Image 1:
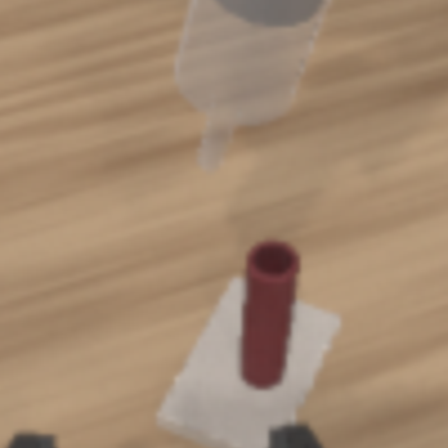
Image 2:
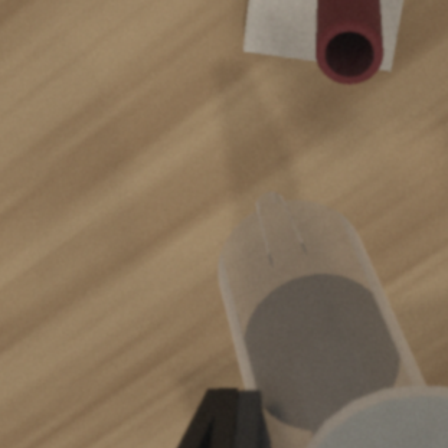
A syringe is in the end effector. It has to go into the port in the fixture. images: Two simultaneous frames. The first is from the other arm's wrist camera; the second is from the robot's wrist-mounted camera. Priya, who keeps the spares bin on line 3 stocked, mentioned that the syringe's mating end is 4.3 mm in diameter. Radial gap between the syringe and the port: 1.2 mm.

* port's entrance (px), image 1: (273, 259)
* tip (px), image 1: (208, 163)
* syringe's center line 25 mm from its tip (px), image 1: (249, 32)
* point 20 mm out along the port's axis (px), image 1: (281, 182)
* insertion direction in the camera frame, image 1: [0.01, 0.53, 0.85]
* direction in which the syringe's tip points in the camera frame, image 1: [-0.19, 0.53, 0.83]
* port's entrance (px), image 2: (349, 54)
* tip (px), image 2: (270, 204)
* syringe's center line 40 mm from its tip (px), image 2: (329, 376)
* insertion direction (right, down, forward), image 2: [-0.03, -0.54, 0.84]
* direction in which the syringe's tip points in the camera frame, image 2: [-0.22, -0.47, 0.85]
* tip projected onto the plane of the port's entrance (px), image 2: (278, 101)
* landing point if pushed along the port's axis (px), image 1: (206, 278)

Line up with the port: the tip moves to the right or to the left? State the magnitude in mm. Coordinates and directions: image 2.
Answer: right, 10 mm

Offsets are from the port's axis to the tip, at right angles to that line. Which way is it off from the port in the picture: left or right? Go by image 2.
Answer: Left

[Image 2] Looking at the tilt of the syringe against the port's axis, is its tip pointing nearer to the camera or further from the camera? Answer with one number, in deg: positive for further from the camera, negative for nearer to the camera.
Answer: 5

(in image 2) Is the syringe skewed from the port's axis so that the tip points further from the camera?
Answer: yes

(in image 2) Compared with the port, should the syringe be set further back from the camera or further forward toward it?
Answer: Further forward

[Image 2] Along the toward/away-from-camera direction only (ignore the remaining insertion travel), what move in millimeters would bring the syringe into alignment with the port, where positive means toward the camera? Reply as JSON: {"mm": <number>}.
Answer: {"mm": 7}
